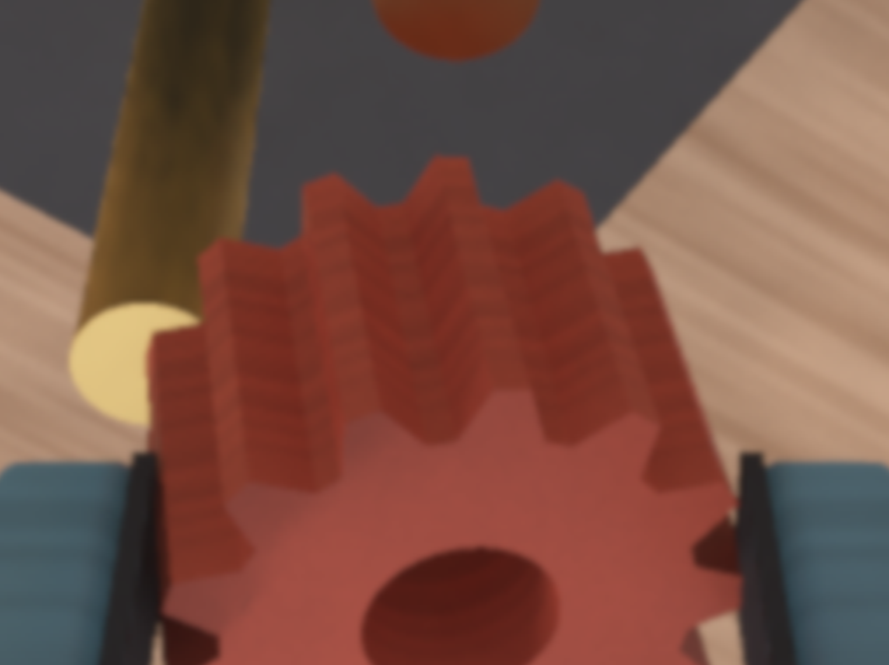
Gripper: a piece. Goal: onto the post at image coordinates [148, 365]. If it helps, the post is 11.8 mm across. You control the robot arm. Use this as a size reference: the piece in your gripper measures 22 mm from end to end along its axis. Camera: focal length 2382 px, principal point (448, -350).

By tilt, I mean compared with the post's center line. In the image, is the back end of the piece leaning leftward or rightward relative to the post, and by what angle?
Rightward, 9°
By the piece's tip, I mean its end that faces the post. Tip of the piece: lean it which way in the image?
Right
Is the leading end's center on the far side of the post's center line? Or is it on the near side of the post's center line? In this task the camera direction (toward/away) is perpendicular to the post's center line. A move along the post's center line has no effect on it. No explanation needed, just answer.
near side
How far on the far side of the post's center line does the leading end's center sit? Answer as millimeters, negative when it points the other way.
-13.1
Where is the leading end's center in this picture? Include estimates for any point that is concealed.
(408, 372)
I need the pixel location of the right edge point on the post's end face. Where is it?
(225, 371)
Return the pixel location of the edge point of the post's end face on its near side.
(152, 304)
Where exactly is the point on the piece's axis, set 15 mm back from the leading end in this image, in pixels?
(444, 539)
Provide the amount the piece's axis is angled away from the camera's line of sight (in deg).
44°
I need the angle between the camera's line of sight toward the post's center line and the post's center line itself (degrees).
43°
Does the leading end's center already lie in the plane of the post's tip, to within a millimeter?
no
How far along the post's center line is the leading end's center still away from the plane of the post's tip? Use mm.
12.8 mm
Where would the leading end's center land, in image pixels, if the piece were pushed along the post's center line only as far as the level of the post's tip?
(411, 249)
